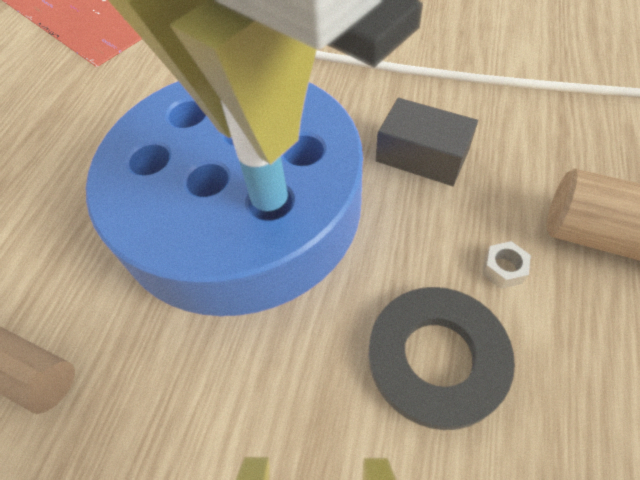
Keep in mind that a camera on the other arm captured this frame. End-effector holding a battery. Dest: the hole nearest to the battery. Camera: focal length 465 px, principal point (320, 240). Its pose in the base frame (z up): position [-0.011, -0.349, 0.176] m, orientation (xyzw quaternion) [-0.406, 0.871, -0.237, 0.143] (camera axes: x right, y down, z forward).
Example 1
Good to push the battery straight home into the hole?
Yes. It's lined up and straight, so guide it straight in.
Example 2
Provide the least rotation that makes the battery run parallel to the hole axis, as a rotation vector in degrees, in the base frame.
[0, 0, 0]
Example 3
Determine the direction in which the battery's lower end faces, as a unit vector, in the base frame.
[0.00, 0.00, -1.00]
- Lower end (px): (269, 196)
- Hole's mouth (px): (269, 200)
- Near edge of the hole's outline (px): (274, 218)
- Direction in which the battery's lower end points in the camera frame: [0.05, 0.53, 0.85]
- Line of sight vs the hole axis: 38.0 deg
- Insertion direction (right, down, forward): [0.06, 0.53, 0.85]
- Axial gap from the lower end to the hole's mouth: 2.5 mm
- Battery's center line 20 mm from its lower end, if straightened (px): (260, 161)
